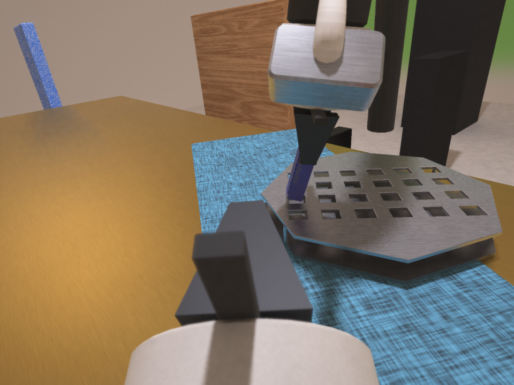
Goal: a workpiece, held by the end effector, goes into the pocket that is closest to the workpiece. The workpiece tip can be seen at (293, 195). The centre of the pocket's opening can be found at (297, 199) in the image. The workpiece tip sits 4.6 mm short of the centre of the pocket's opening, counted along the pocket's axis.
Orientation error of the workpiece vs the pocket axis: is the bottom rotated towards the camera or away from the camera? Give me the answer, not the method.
Away

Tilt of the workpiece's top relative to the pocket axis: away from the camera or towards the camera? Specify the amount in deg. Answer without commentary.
Towards, 11°

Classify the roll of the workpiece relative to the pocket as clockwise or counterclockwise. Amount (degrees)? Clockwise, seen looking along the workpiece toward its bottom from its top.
Unclear from this view: somewhere between 12° clockwise and 18° counterclockwise. A closer look or another angle would help.

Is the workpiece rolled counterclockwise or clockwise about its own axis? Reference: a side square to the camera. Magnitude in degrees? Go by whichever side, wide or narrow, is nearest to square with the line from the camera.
Can't tell exactly from this view: somewhere between 9° clockwise and 20° counterclockwise. A closer look or another angle would help.

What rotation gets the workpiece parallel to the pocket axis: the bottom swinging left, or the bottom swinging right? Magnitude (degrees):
Right, 15°

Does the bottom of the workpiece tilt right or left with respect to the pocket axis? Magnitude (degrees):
Left, 15°

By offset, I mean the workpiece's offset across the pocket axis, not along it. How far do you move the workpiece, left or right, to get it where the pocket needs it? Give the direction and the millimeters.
3.4 mm right

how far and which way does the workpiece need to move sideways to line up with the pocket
3.4 mm right

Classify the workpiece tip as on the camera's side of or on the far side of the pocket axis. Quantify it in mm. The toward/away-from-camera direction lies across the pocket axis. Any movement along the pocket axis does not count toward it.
Can't tell exactly from this view: probably between 6.0 mm to the camera's side and 4.0 mm to the far side. A closer look or another angle would help.
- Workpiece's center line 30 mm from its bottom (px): (300, 172)
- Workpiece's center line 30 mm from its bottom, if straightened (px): (293, 169)
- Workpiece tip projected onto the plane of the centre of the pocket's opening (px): (293, 199)
